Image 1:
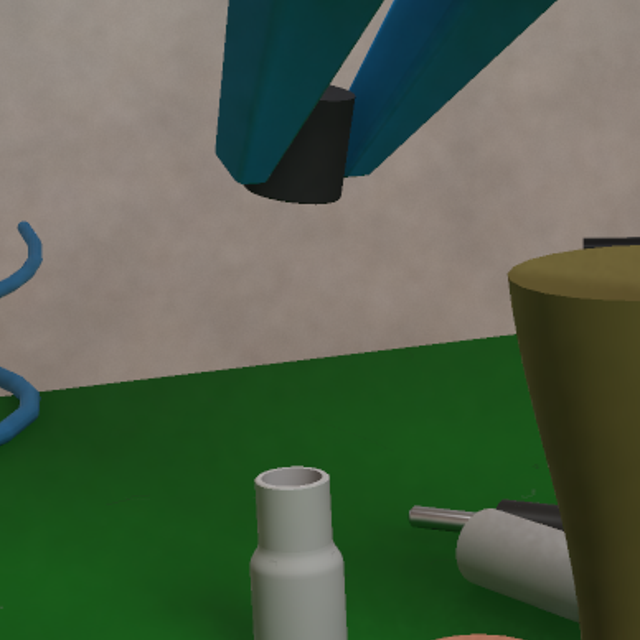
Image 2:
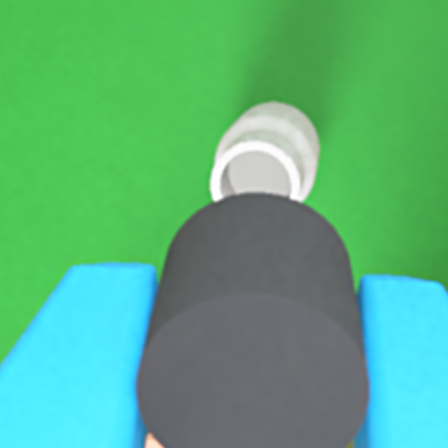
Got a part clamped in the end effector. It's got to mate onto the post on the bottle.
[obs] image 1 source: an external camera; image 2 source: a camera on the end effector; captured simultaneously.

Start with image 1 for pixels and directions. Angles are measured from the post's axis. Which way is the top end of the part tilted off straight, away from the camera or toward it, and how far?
Toward the camera, 5 degrees
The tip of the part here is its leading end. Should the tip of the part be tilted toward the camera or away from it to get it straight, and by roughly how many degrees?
Toward the camera, 5°
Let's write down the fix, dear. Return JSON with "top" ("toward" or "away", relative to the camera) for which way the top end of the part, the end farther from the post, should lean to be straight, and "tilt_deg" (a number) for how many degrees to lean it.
{"top": "away", "tilt_deg": 5}
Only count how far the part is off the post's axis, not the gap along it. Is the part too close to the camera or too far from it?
Too far
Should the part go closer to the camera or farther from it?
Closer
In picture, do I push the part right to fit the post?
No
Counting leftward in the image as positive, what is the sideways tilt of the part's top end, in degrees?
-10°
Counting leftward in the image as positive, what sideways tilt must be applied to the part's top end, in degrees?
10°
